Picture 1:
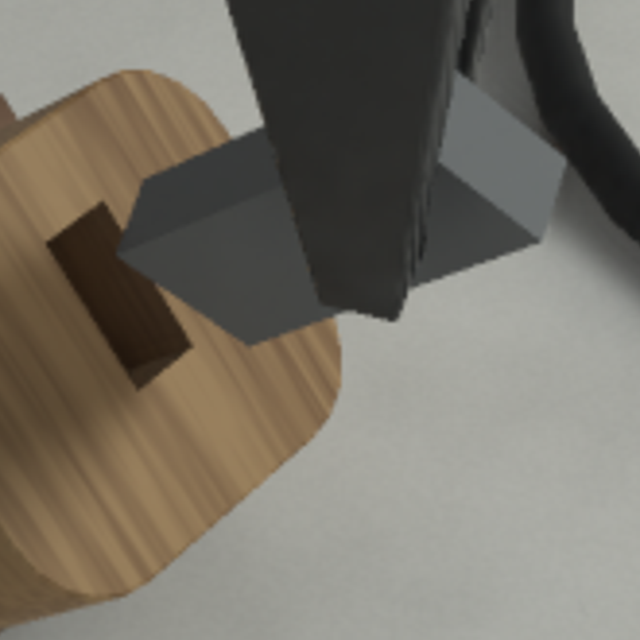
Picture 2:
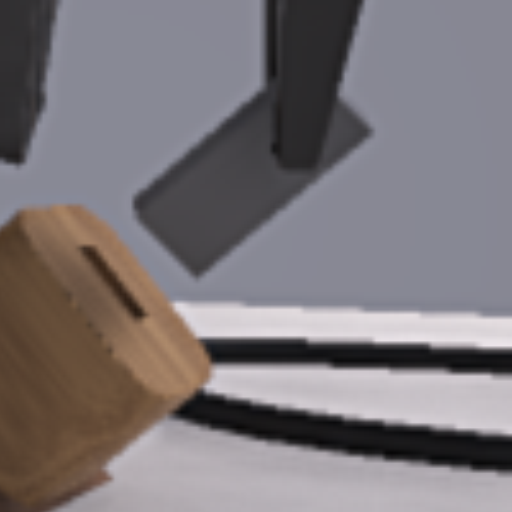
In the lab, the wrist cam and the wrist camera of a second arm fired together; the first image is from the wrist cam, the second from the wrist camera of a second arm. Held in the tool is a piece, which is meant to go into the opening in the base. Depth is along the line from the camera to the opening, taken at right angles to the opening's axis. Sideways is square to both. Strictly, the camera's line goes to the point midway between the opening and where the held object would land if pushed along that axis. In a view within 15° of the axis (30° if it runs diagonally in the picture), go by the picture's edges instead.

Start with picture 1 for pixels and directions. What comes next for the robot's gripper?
Roll the piece 28 degrees clockwise, as seen from its rear end. Then guide it straight in.
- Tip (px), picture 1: x=196, y=264
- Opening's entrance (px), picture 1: x=120, y=295
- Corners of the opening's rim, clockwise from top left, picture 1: x=44, y=243, x=103, y=199, x=193, y=346, x=138, y=391
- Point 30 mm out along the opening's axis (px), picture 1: x=355, y=201
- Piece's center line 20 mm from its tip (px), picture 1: x=358, y=198
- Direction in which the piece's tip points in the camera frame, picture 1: [-0.65, 0.12, 0.75]
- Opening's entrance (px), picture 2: x=113, y=282
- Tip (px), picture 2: x=165, y=238
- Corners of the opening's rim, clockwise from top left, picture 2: x=77, y=247, x=92, y=244, x=149, y=317, x=135, y=321
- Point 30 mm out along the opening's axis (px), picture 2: x=265, y=155
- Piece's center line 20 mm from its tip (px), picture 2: x=266, y=153
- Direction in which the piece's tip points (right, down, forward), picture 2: [-0.74, 0.63, 0.25]
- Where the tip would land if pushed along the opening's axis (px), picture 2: x=113, y=282
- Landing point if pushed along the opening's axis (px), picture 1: x=120, y=294
